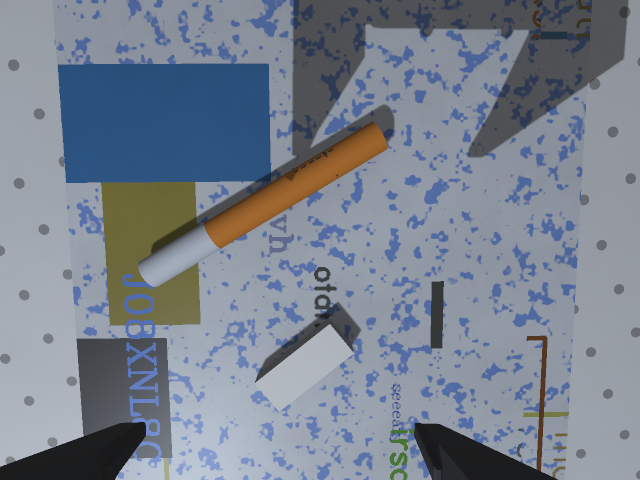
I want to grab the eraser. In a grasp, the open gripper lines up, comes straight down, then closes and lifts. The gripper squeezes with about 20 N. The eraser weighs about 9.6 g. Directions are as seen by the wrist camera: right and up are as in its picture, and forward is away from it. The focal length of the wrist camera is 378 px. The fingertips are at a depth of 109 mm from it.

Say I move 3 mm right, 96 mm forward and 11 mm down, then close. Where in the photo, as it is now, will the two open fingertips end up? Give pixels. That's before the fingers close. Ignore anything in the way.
[233, 360] and [375, 361]

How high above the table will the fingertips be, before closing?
7 mm

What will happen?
It's held firmly, and lifts cleanly.

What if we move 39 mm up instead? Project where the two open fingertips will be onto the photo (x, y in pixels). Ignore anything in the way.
[146, 293] and [413, 294]

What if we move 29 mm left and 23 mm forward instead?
[93, 395] and [313, 395]

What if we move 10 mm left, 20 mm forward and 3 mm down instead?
[144, 406] and [369, 407]

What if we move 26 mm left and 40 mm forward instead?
[127, 378] and [323, 378]

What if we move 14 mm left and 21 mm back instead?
[46, 473] and [378, 474]
